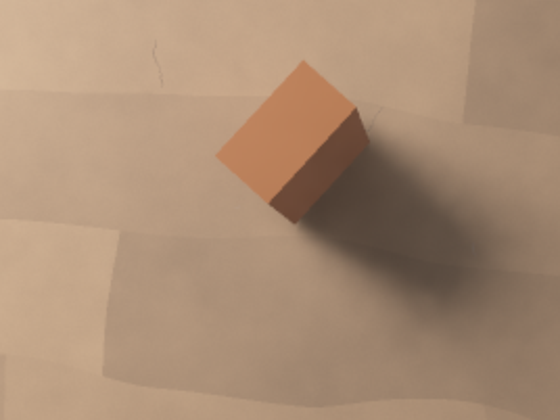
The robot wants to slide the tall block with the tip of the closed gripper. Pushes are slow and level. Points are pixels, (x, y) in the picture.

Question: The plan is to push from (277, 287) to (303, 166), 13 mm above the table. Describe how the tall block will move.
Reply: It slides along with almost no turn.
